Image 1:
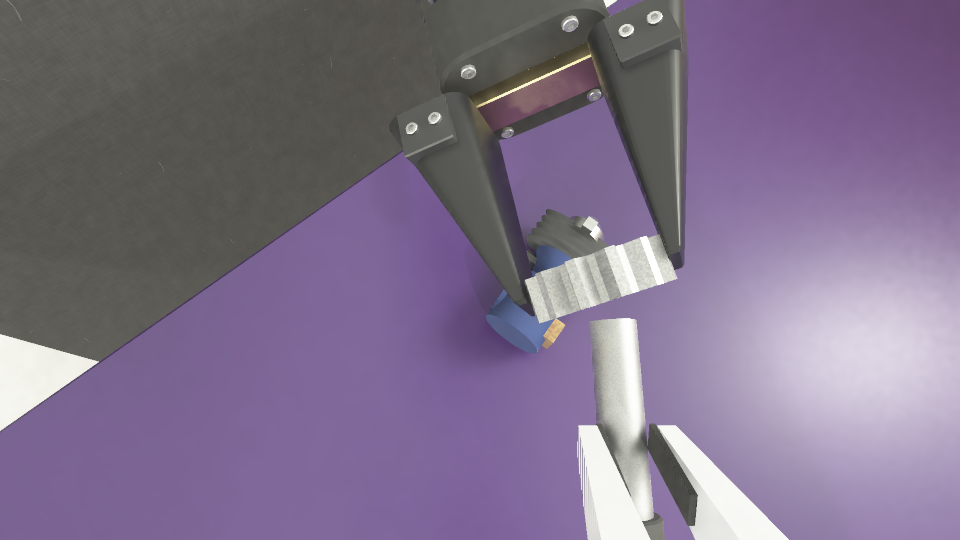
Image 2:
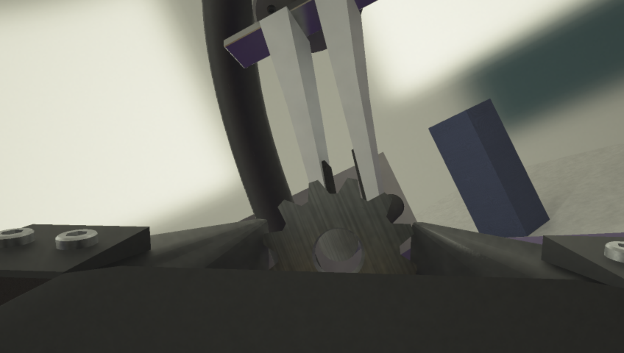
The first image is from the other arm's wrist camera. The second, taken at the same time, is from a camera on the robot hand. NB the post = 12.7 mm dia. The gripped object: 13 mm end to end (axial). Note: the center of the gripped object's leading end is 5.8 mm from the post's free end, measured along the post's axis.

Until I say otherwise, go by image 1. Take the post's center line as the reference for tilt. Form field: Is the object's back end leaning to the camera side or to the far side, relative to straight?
The back end leans 7.4° to the camera side.
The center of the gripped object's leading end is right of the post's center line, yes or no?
no
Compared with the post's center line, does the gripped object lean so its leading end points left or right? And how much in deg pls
right, 14.7 degrees
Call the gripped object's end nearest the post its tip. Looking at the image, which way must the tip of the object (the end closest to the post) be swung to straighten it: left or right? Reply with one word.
left
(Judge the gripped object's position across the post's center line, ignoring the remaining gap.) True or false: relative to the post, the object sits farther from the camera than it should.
True
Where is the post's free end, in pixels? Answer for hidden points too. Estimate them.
(612,321)
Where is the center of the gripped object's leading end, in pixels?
(606,301)
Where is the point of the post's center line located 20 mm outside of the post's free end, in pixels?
(606,250)
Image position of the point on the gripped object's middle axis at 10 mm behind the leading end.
(594,268)
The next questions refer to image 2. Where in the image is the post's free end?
(338,241)
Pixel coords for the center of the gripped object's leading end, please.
(338,252)
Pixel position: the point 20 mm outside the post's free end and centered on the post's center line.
(318,253)
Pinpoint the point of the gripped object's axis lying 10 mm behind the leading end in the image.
(338,253)
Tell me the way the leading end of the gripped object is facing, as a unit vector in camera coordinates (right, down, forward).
[0.07, 0.15, 0.99]
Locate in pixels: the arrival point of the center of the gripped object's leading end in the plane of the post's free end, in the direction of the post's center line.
(342,248)
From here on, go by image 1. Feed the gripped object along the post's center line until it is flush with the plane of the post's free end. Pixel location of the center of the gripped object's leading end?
(607,322)
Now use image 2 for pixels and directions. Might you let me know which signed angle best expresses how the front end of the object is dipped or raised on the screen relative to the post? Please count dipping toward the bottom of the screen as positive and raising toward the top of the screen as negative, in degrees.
+8.7°
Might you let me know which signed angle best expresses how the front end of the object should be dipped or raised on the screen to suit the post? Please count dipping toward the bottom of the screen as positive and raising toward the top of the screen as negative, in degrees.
-8.7°
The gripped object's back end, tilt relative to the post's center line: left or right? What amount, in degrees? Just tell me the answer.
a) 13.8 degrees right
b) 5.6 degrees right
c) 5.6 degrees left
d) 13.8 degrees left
a
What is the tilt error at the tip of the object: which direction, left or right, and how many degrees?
Left, 13.8°
